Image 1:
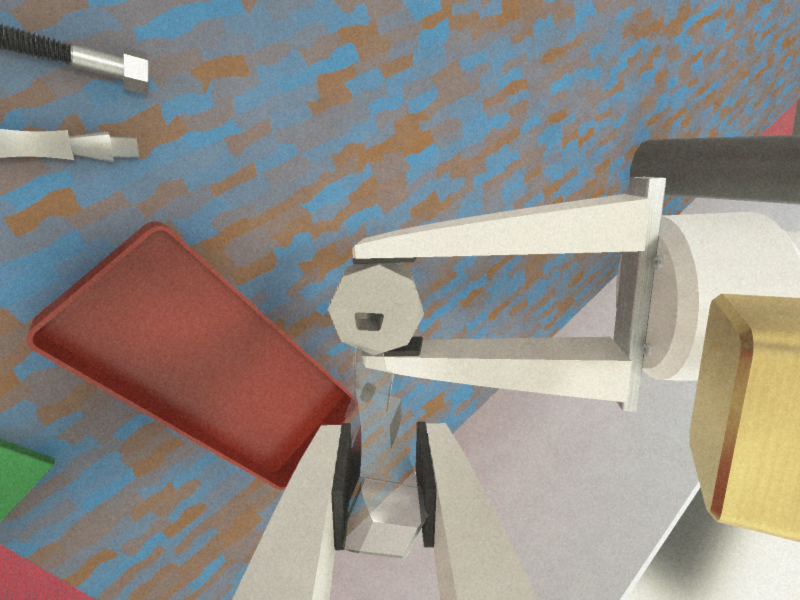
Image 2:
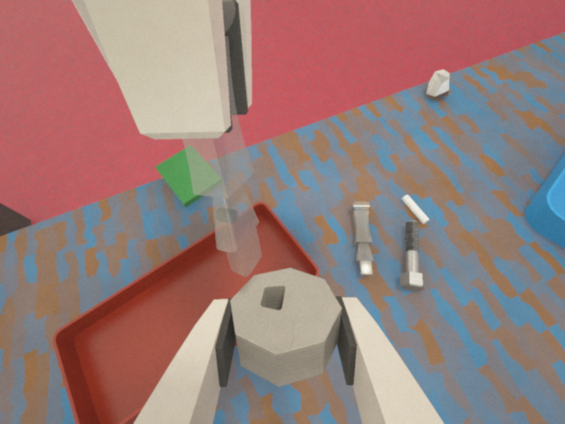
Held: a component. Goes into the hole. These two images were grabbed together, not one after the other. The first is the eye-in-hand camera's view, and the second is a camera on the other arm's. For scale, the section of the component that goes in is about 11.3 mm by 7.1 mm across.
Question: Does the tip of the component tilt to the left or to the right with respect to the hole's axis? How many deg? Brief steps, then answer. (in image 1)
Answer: Tip at (367, 356)
50 mm back along its center line: (377, 451)
If it were straight, that would be at (360, 440)
The difference has a component of 18.2 px to the right
At about 3.73 px/mm, that's 18.2 / 3.73 = 4.9 mm
Its tail end leans asin(4.9 / 50) = 6° that way, so its tip points to the left
So: Left, 6°
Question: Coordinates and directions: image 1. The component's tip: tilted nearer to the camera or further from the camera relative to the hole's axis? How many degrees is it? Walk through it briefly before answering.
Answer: If it were straight, the component would be seen about 26° from end-on
It's seen about 31° from end-on
Its tail end leans 31 - 26 = 5° further from the camera, so its tip points nearer to the camera
So: Nearer, 5°
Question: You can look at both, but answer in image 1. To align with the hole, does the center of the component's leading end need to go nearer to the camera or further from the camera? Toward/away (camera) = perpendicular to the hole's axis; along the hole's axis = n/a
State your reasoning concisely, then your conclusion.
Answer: Image 1: tip at (367, 356), hole at (368, 321)
Image 2: tip at (246, 263), hole at (273, 296)
Let g be the gap along the axis, d the offset away from image 1's camera, and s the offset to the right in image 1
s ≈ 0.4 mm
In image 1 it looks 13.1 mm out along the axis: 0.37 g + 0.93 d = 13.1
In image 2 it looks 11.4 mm out along the axis: 0.71 g + 0.16 d - 0.68 s = 11.4
Solving: g = 14.6 mm, d = 8.3 mm
So: Nearer
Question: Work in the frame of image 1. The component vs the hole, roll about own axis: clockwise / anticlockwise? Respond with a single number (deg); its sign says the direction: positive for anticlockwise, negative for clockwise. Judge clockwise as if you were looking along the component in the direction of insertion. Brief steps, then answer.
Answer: Across its tip, its midline runs from (353, 353) to (380, 359)
Matched to the hole, that would run from (353, 356) to (380, 356)
So it's rolled about 16° clockwise
So: -16
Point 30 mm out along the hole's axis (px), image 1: (366, 354)
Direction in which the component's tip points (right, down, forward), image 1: [-0.13, -0.39, 0.91]
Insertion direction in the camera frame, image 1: [-0.04, -0.32, 0.95]
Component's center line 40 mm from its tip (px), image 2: (217, 153)
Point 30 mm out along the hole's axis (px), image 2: (267, 225)
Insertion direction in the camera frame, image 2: [0.04, 0.88, 0.48]
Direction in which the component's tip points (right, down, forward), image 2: [0.12, 0.83, 0.55]
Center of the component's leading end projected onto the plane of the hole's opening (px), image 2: (250, 295)
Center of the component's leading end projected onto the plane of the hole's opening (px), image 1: (368, 340)
